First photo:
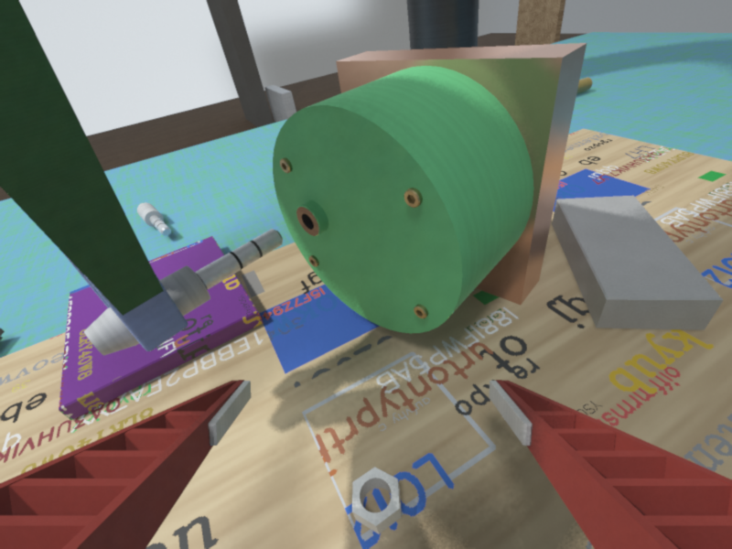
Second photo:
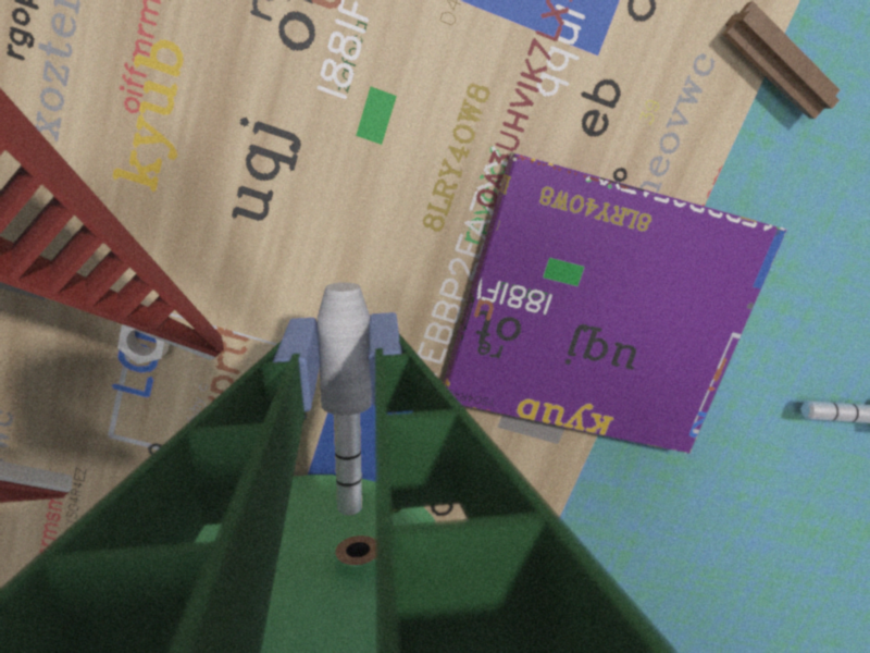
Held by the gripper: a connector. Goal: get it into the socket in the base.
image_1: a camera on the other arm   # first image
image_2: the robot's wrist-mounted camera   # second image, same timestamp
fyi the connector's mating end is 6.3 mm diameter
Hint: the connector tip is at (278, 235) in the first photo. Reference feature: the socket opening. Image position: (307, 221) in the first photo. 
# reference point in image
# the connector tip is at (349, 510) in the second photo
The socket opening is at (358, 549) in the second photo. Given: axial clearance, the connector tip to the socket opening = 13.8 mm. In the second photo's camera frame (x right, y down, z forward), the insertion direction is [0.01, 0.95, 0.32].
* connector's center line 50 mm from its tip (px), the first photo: (130, 322)
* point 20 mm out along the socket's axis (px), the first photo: (263, 248)
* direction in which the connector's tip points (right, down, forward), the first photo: [0.68, -0.53, 0.51]
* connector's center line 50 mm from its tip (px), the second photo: (343, 325)
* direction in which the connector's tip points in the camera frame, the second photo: [-0.02, 0.95, 0.32]
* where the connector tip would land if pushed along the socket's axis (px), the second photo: (352, 555)
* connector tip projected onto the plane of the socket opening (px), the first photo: (308, 217)
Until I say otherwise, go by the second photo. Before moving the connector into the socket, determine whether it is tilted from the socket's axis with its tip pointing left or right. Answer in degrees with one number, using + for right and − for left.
-1.8
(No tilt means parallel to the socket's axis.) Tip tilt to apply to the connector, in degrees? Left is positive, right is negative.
-1.8°
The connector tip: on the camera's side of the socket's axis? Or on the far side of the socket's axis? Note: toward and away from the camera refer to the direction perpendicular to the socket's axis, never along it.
camera's side
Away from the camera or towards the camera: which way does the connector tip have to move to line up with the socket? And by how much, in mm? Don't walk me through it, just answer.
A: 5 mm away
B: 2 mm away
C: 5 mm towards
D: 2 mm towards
B
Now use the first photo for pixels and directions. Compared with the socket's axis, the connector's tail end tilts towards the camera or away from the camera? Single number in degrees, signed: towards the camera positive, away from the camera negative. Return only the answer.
-1.4
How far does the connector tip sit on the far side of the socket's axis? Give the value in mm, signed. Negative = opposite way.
-2
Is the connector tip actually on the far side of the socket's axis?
no
